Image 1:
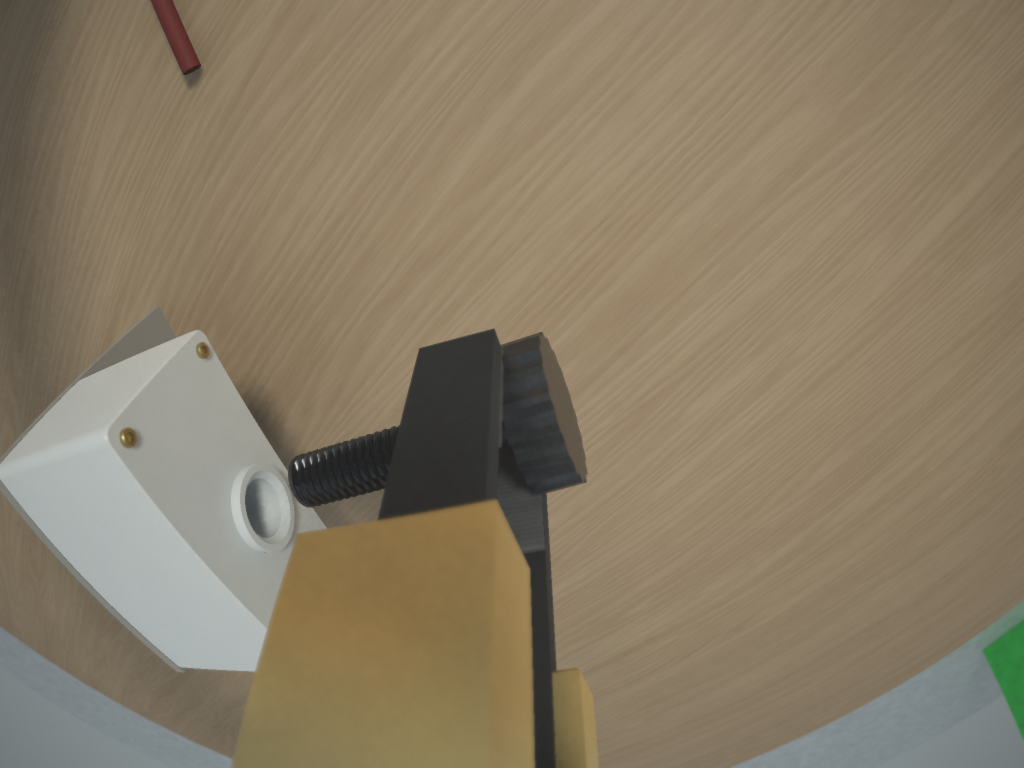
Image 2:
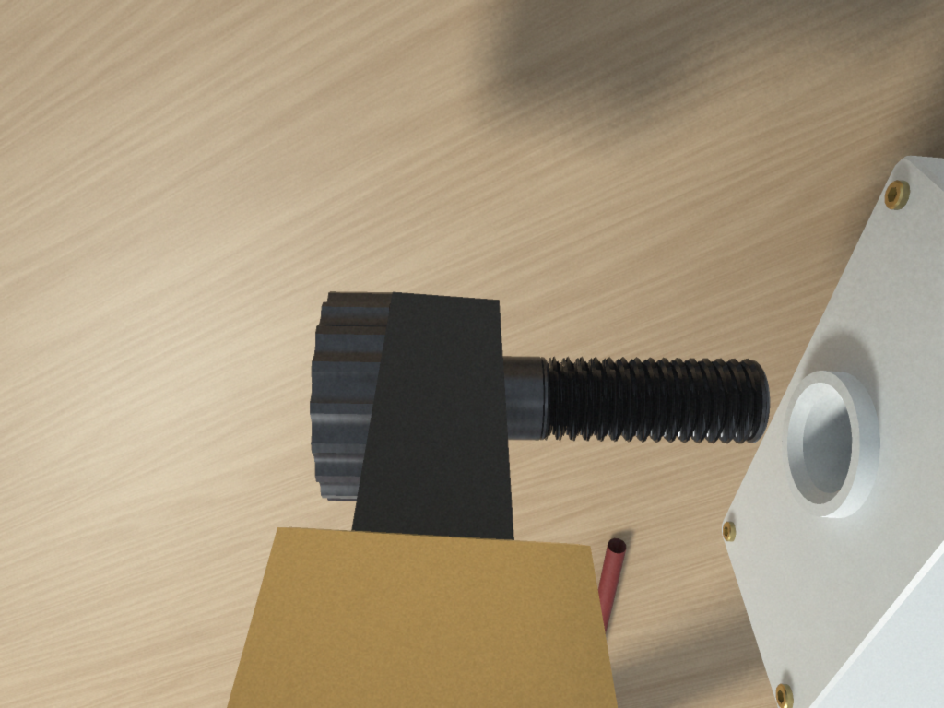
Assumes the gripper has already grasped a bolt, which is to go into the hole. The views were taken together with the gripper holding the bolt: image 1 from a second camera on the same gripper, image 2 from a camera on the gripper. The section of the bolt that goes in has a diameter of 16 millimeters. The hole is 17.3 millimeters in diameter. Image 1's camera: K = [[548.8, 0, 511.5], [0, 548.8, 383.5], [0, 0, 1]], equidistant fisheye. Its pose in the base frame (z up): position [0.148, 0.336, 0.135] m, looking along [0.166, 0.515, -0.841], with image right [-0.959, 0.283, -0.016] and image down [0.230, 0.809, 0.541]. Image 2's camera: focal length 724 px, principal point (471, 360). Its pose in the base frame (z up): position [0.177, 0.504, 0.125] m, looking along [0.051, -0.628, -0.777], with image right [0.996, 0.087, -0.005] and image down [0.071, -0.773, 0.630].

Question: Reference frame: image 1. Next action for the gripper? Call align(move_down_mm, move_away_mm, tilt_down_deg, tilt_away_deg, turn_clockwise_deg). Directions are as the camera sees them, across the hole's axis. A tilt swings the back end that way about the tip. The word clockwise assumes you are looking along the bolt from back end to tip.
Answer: align(5.4, -7.7, 3, 3, 0)
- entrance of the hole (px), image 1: (268, 507)
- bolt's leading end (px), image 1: (303, 481)
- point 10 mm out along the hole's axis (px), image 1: (296, 502)
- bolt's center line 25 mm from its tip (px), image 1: (375, 461)
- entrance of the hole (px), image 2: (817, 442)
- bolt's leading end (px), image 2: (753, 401)
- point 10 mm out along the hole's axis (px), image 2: (761, 439)
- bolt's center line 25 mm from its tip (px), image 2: (618, 399)
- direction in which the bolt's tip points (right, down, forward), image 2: [1.00, 0.01, 0.00]
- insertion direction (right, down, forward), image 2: [1.00, 0.07, 0.05]
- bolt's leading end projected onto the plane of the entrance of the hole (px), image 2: (799, 404)
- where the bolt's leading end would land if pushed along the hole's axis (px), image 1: (280, 486)
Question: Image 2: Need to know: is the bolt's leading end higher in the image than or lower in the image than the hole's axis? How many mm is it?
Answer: 6.7 mm higher
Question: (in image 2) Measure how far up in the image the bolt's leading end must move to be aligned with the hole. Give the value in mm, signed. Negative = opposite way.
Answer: -6.7
